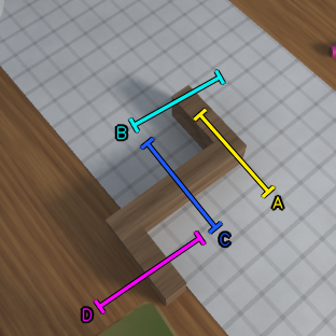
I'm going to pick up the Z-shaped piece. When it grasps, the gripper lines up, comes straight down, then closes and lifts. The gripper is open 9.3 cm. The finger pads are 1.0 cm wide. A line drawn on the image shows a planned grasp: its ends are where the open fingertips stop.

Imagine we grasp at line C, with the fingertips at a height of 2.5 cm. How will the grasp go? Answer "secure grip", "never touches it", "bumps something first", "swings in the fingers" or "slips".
secure grip
